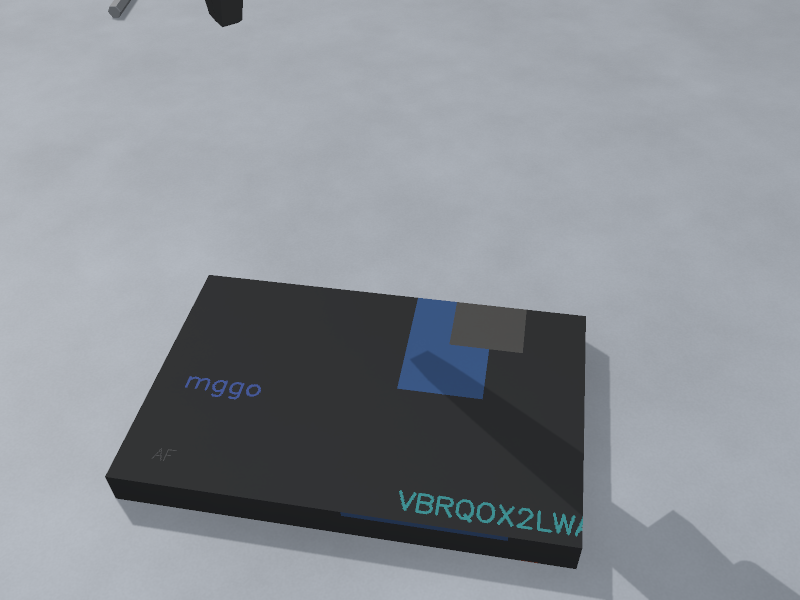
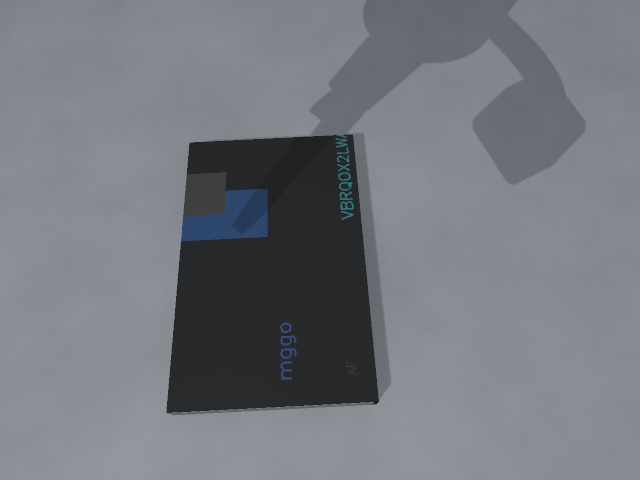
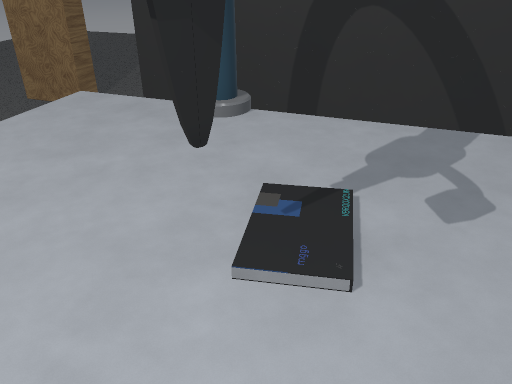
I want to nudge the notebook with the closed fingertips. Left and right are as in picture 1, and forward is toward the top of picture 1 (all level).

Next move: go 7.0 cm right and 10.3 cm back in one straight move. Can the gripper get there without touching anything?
Yes
